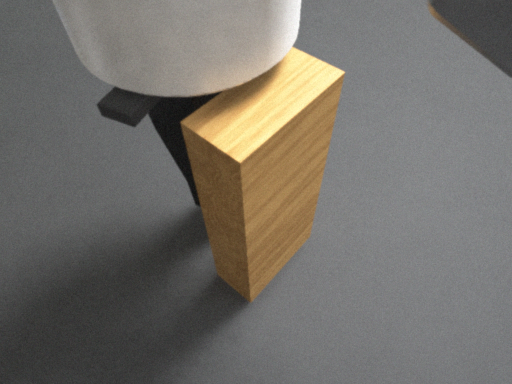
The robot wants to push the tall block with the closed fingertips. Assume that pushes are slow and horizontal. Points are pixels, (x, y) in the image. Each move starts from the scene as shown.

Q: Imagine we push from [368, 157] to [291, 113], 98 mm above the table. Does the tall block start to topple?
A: Yes.

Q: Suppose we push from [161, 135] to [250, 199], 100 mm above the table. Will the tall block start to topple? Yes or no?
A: Yes

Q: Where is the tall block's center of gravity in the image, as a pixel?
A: [265, 197]
